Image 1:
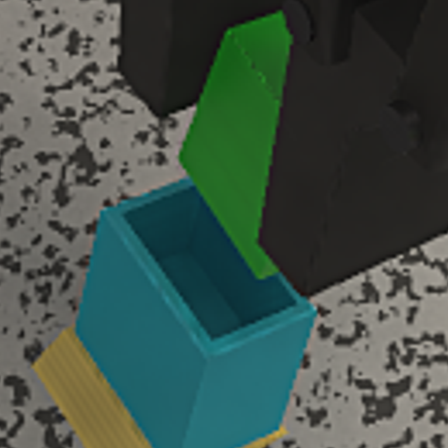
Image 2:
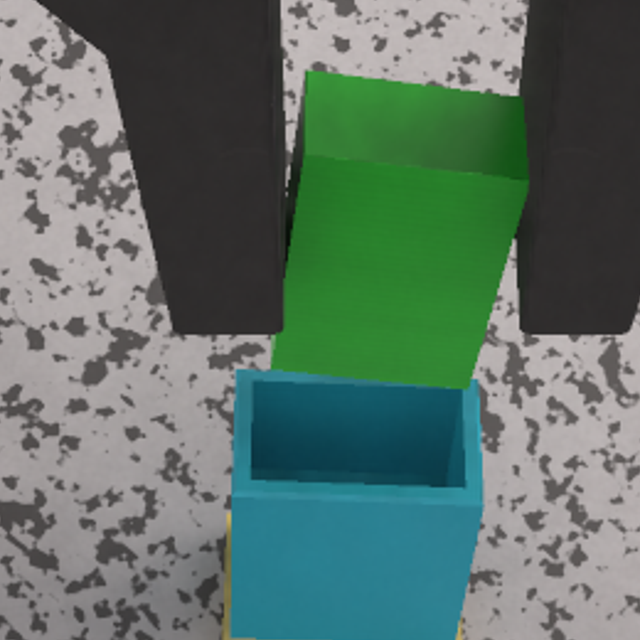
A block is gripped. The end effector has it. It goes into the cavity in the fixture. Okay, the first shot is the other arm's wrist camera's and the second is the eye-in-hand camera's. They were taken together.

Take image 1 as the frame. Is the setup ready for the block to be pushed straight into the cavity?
No. Tilt the block's rear end 5 degrees to the left and 2 degrees away from the viewer, pivoting on its leading end. Move the block 3 mm to the left and 2 mm toward the viewer. Then slide it straight in.
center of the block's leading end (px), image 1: (252, 205)
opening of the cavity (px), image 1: (208, 258)
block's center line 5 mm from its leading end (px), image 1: (263, 178)
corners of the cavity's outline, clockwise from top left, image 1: (120, 213), (205, 180), (298, 304), (212, 341)
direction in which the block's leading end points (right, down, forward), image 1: [-0.26, 0.68, 0.68]
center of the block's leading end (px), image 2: (369, 340)
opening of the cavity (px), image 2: (358, 433)
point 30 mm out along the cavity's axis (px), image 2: (385, 169)
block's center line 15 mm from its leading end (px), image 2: (399, 204)
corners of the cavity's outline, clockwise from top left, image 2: (252, 380), (462, 388), (466, 488), (250, 480)
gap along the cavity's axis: 8 mm
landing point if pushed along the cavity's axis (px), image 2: (363, 401)
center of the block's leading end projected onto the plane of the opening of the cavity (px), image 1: (239, 249)
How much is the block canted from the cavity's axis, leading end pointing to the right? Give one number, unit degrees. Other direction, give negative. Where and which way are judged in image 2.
-5
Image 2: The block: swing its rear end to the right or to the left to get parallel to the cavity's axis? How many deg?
5 degrees left
